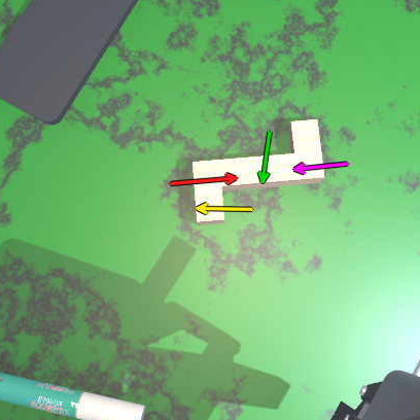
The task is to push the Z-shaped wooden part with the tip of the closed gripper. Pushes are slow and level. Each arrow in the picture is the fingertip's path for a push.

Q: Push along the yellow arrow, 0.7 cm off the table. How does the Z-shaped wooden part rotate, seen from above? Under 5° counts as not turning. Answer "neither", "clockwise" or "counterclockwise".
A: clockwise
